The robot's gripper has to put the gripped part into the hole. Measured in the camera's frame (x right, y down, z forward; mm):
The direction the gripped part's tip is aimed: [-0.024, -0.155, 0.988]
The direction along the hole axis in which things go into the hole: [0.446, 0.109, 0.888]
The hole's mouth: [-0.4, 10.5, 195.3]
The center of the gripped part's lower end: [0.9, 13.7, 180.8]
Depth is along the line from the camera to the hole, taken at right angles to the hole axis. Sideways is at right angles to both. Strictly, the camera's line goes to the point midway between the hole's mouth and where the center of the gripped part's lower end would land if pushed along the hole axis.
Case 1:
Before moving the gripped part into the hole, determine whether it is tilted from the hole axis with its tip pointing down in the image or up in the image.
Up
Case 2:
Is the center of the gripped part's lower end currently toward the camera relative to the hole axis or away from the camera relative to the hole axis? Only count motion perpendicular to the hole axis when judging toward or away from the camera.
Toward
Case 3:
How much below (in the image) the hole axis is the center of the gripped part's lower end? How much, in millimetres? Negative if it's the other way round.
4.0
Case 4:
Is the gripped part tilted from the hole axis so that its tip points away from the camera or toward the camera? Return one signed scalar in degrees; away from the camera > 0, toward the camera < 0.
30
